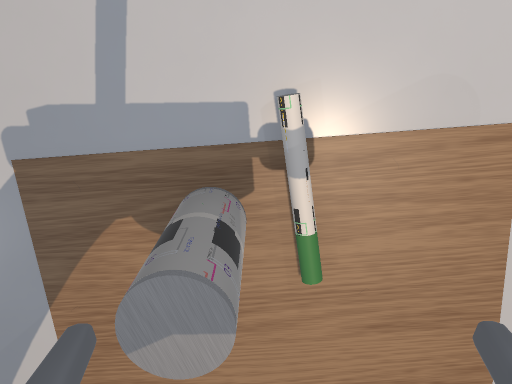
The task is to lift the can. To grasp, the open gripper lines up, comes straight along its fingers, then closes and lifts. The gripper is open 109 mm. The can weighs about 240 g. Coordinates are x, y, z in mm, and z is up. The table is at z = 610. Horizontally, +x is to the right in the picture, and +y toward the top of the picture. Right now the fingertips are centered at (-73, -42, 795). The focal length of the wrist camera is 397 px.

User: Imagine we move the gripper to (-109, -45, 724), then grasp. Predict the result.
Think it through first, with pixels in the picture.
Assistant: Open fingertips: (78, 242) and (314, 240)
Their height above the table: 114 mm
Way in: clear.
The fingers overlap it by 22 mm from their tips.
They meet a corner or a slope.
That's too steep for friction to hold.
Answer: It slips out as the fingers close.
